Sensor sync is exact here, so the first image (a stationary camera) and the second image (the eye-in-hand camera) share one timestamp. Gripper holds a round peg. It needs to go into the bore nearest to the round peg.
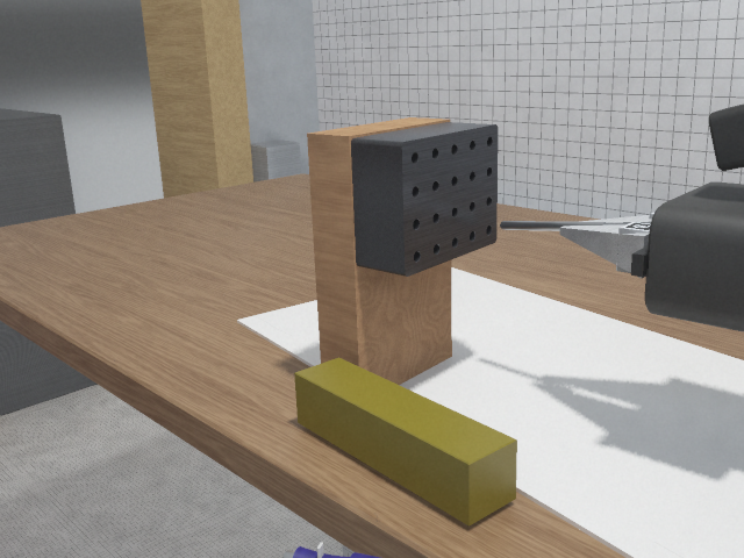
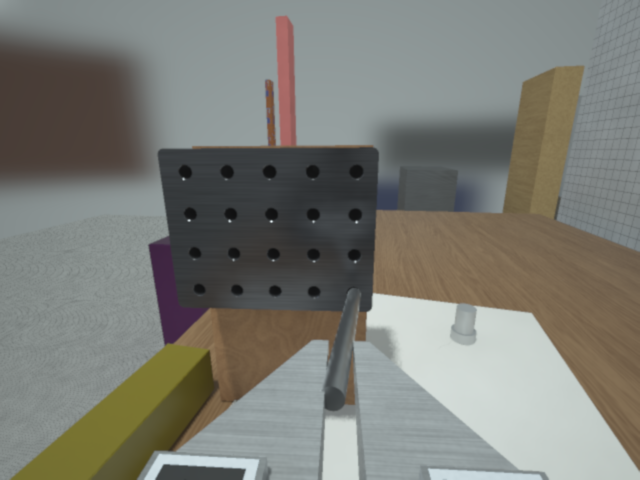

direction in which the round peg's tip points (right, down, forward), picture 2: [0.17, -0.14, 0.97]
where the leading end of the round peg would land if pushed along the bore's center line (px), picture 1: (489, 223)
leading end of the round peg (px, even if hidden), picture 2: (354, 292)
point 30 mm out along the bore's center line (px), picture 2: (356, 327)
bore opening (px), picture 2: (353, 293)
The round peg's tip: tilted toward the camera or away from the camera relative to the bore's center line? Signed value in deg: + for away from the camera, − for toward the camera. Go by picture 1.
8
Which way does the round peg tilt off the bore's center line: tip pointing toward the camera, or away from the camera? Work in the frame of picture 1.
away
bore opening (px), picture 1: (489, 230)
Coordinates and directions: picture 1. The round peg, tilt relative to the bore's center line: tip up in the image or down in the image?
down
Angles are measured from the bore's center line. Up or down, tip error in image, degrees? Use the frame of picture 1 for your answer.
Down 6°
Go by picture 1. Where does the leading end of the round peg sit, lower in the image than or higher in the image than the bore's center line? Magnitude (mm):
higher, 4.2 mm
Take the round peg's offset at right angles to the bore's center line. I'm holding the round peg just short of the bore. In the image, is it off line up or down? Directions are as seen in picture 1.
up
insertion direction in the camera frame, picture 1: [-0.75, -0.17, 0.64]
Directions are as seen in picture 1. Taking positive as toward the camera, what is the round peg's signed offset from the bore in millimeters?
+1.0 mm
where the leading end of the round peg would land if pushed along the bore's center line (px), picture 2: (354, 284)
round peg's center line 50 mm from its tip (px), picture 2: (343, 346)
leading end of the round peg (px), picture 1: (501, 225)
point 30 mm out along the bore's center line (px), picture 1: (530, 236)
